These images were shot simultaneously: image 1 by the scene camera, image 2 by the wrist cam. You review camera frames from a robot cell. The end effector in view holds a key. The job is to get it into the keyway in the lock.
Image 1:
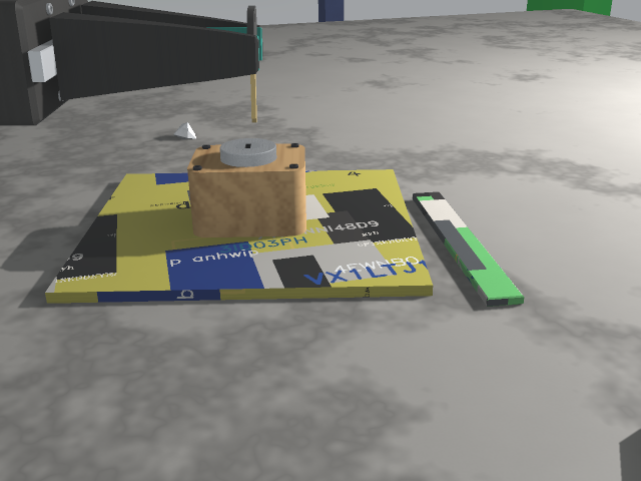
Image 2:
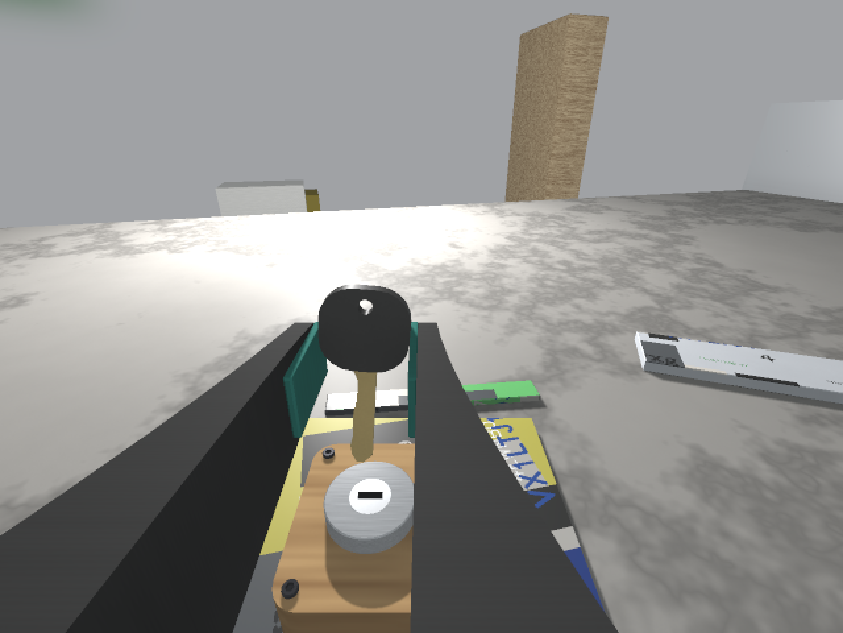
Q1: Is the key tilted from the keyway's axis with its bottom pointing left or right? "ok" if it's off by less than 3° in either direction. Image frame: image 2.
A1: left
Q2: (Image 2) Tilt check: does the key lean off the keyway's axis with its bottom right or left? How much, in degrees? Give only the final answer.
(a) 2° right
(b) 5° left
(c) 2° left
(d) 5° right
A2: b
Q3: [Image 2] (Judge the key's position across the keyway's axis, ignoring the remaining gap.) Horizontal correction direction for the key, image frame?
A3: right
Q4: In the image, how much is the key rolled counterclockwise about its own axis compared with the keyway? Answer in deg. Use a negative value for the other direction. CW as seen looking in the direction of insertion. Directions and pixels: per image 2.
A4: 0
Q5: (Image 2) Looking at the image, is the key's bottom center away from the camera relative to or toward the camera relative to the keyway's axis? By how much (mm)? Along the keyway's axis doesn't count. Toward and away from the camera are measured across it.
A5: 4.2 mm away
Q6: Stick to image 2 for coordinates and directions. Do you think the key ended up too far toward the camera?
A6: No
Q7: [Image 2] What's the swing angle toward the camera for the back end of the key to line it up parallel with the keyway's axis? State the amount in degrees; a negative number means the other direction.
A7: 1
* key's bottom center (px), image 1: (254, 121)
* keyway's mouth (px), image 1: (248, 145)
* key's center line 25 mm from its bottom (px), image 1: (253, 74)
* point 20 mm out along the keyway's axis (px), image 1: (246, 108)
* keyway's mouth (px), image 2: (370, 495)
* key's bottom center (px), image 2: (360, 459)
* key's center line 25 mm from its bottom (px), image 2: (362, 393)
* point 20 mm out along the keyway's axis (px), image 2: (366, 448)
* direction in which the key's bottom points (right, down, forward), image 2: [-0.09, 0.91, 0.41]
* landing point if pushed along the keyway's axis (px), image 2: (363, 485)
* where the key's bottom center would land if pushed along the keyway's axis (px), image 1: (255, 144)
